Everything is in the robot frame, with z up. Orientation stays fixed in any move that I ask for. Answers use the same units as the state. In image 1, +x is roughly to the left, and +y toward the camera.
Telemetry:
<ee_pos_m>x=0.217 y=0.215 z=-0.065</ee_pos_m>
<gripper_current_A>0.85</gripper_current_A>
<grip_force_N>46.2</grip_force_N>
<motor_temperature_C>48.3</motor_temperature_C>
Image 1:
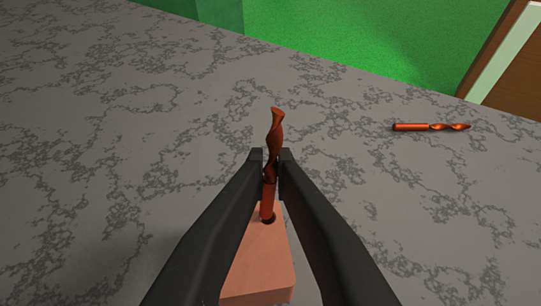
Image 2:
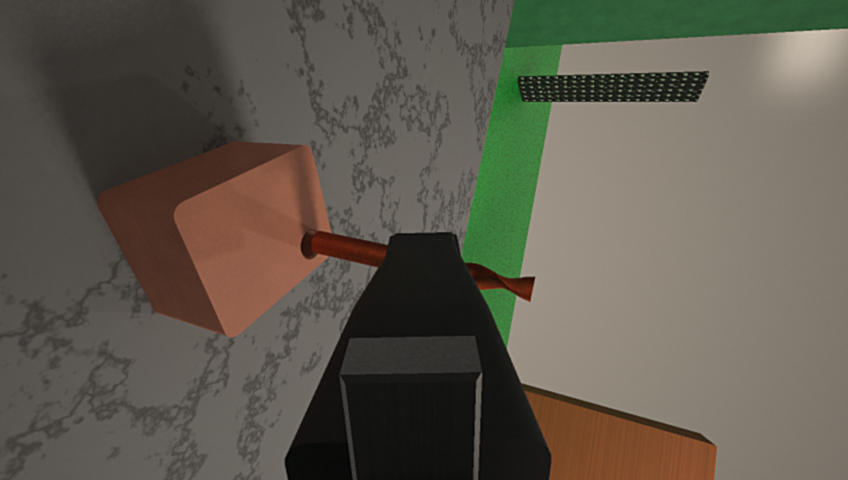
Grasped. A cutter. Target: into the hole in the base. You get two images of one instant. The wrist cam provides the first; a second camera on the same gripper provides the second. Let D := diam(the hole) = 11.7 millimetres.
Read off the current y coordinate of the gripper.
0.215
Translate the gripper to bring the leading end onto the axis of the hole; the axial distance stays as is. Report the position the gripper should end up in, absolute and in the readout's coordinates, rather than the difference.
x=0.216 y=0.216 z=-0.065
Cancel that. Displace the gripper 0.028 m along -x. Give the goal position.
x=0.189 y=0.215 z=-0.065
